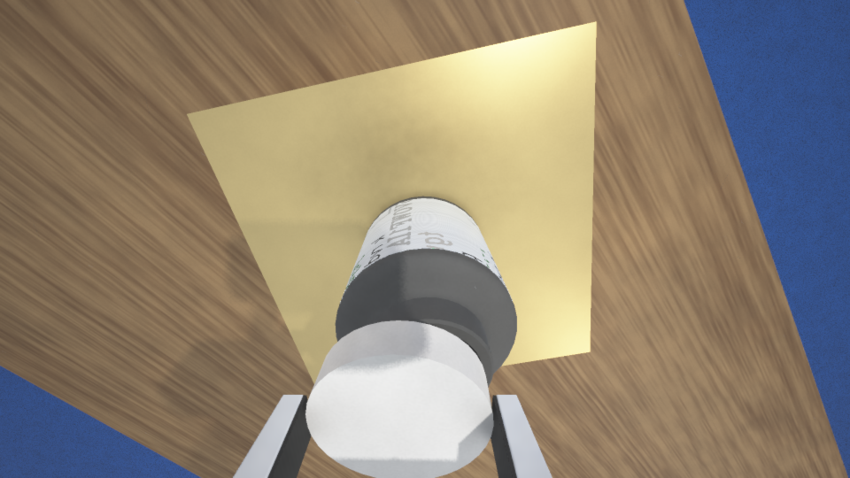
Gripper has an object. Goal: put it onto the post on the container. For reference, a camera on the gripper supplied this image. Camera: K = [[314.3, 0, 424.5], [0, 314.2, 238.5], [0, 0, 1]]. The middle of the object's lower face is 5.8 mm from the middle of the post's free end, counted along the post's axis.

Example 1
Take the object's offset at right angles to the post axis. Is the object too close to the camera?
Yes.
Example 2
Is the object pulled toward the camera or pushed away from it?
pulled
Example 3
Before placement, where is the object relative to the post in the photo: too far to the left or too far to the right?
It's too far to the left.
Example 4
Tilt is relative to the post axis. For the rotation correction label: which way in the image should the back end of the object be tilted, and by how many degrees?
Right, 2°
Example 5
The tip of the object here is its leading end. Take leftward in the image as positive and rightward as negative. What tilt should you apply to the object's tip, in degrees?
2°
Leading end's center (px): [403, 385]
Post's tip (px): [428, 374]
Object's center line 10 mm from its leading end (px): [400, 418]
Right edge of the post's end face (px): [491, 374]
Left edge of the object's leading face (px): [321, 383]
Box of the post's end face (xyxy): [364, 323, 491, 418]
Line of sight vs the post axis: 47°
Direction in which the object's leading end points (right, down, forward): [0.02, -0.41, 0.91]
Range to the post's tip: 10.4 cm
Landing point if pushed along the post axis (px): [404, 369]
